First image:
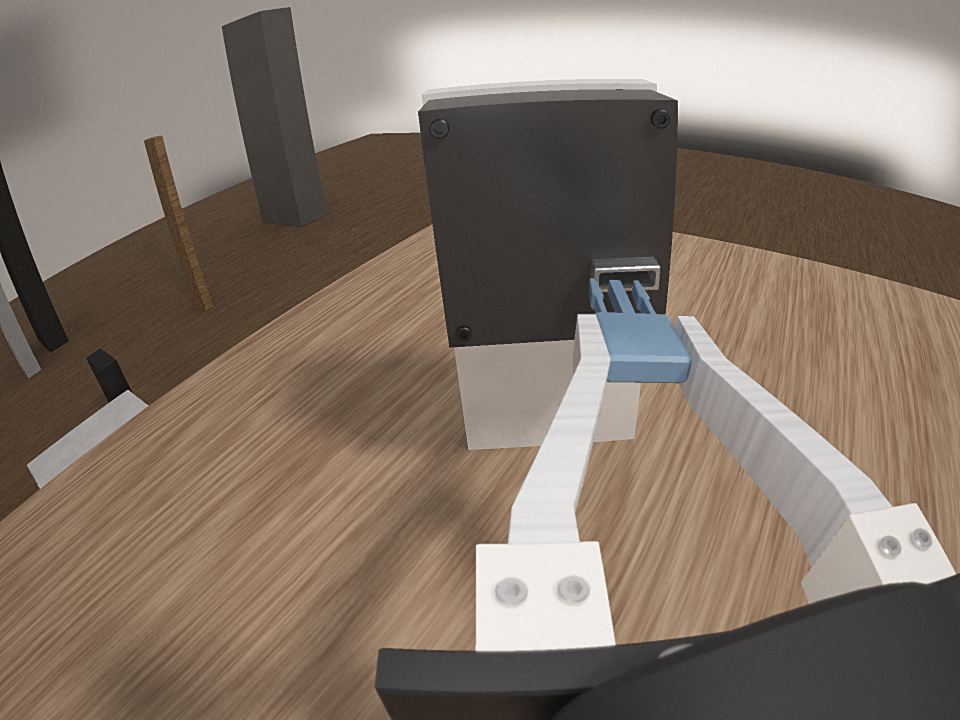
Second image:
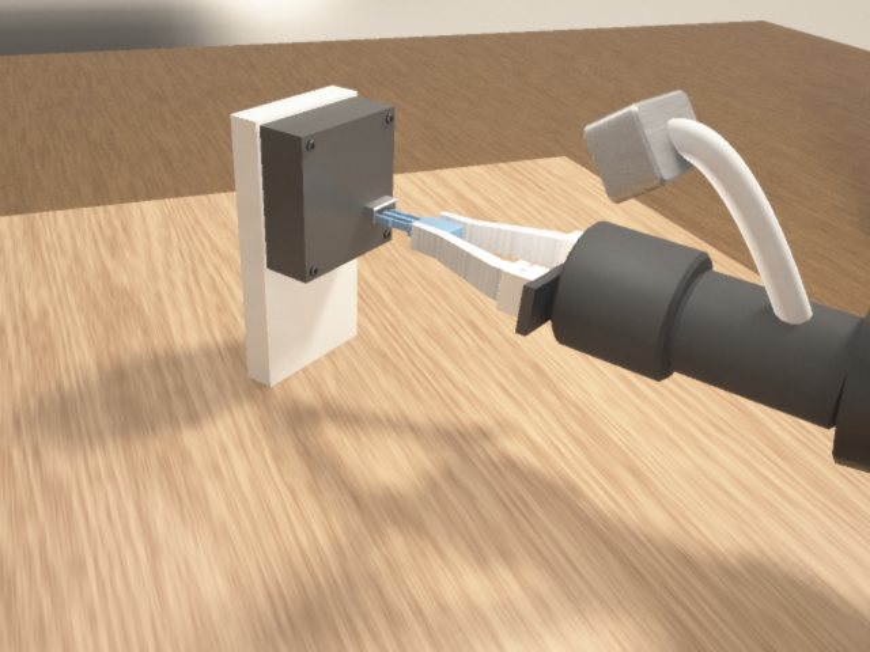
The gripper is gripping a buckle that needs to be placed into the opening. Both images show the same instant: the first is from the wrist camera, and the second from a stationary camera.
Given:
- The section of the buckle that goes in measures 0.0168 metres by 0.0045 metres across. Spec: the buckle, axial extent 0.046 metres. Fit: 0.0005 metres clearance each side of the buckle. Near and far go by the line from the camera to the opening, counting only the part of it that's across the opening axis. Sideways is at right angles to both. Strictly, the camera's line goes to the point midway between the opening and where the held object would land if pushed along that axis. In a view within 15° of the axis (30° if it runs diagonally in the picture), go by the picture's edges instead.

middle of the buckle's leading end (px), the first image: (613,286)
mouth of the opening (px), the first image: (627,279)
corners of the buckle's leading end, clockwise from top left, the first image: (589,278), (638,280), (636,293), (588,292)
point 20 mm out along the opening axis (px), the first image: (643,312)
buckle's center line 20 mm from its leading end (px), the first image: (627,317)
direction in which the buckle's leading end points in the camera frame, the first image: [0.04, -0.54, 0.84]
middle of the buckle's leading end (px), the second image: (383,215)
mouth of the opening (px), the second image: (385,210)
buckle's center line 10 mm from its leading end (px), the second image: (398,219)
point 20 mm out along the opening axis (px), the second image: (415,220)
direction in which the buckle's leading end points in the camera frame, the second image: [-0.81, -0.29, 0.51]
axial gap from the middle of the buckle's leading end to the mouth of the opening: 2.1 mm
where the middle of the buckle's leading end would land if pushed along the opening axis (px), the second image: (380,214)
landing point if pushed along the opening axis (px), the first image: (612,283)
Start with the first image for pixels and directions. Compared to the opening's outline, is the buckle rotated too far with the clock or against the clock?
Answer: with
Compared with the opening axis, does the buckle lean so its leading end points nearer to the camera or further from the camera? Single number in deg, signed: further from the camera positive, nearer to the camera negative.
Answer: 2
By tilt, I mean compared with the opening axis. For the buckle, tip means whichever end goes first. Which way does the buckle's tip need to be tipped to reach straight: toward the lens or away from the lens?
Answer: Toward the lens, by 2°.
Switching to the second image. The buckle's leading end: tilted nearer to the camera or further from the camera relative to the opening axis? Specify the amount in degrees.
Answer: further, 2°
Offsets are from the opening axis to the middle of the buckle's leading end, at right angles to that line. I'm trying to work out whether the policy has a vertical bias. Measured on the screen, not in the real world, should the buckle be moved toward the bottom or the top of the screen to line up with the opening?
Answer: Top
